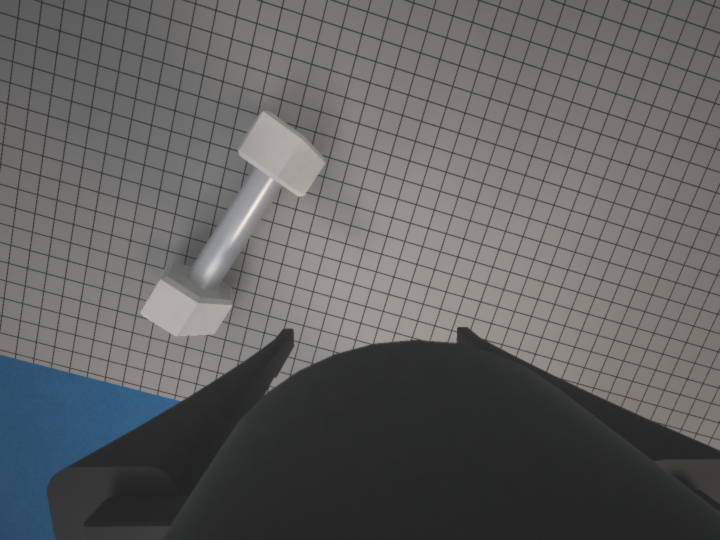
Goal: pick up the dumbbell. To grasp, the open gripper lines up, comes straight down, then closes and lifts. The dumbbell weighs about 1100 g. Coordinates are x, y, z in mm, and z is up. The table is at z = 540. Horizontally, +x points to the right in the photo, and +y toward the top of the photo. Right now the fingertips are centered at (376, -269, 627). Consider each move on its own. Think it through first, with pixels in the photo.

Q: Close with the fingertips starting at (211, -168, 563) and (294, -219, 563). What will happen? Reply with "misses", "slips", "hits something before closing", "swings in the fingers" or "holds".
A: Open fingertips: (159, 182) and (268, 247)
Their height above the table: 23 mm
Way in: clear.
The fingers overlap it by 15 mm from their tips.
Width at the pads: 23 mm
Once gripped, the pads press on it head-on.
Weight: about 1100 g
Center of mass: (234, 230), 1 mm horizontally from the middle of where it's gripped
The pads can hold that.
Answer: holds

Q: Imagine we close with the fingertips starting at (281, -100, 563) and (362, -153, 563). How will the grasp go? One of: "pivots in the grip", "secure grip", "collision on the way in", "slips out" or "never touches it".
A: Open fingertips: (245, 88) and (353, 162)
Their height above the table: 23 mm
Way in: clear.
Between the pads: nothing. They close 4 mm to the side of it.
Answer: never touches it

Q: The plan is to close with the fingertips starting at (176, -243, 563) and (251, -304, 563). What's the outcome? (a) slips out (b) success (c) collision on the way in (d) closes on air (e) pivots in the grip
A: Open fingertips: (125, 277) and (222, 348)
Their height above the table: 23 mm
Way in: clear.
The fingers overlap it by 29 mm from their tips.
They meet a corner or a slope.
That's too steep for friction to hold.
Answer: a

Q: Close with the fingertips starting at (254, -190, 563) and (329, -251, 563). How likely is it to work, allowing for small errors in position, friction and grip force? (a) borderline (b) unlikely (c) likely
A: Open fingertips: (216, 211) and (313, 287)
Their height above the table: 23 mm
Way in: clear.
The fingers overlap it by 15 mm from their tips.
Width at the pads: 23 mm
Once gripped, the pads press on it head-on.
Weight: about 1100 g
Center of mass: (234, 230), 2 mm horizontally from the middle of where it's gripped
The pads can hold that.
Answer: c
